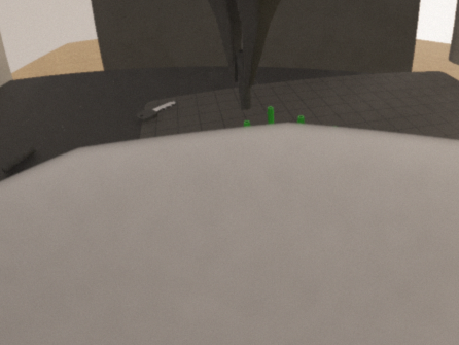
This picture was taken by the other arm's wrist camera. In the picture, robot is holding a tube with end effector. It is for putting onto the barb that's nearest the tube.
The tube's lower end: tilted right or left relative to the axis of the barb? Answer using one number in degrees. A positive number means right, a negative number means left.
0
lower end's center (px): x=245, y=107
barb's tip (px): x=246, y=121
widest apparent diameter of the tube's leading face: 12 px
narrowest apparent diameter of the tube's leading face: 5 px
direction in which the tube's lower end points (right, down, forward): [0.01, 0.81, 0.58]
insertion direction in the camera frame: [0.01, 0.81, 0.58]
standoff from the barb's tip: 9.9 mm
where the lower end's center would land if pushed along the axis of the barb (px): x=246, y=121
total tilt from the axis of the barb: 0 deg
